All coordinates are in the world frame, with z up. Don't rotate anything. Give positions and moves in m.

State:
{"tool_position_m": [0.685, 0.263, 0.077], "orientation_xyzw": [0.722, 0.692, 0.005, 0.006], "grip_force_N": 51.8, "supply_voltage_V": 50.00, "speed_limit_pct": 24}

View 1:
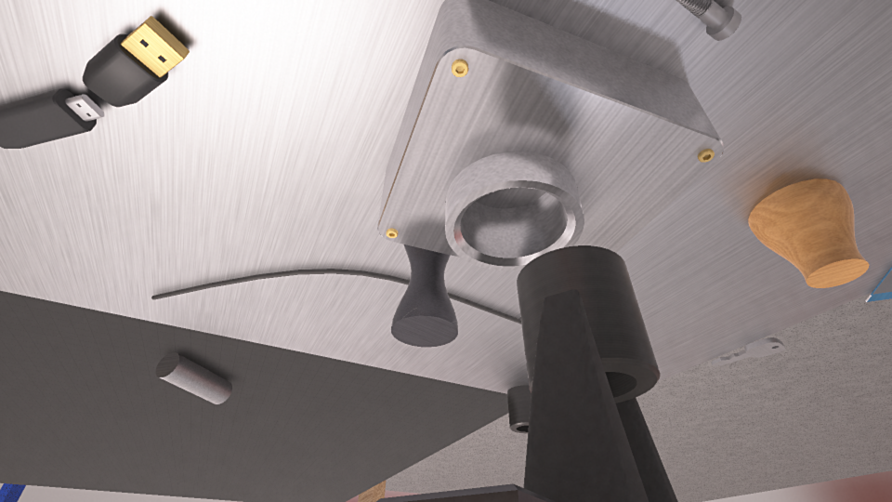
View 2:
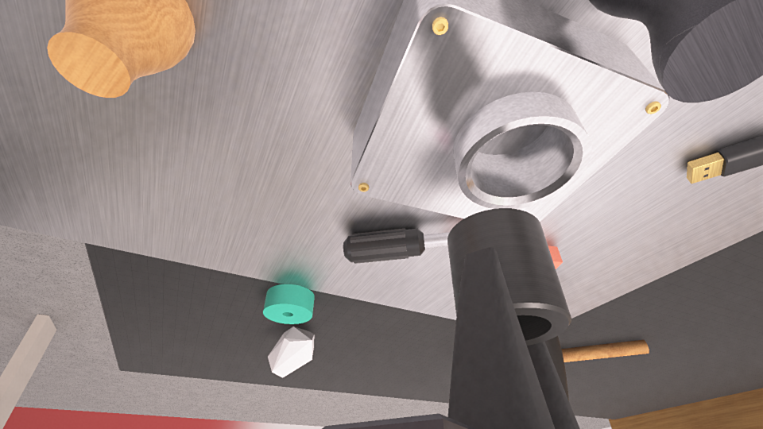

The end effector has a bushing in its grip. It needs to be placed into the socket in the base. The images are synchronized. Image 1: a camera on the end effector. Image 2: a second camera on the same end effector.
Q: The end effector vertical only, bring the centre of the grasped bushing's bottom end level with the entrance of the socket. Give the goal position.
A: [0.685, 0.263, 0.055]
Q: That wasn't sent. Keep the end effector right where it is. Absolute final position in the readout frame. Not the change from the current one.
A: [0.685, 0.263, 0.077]
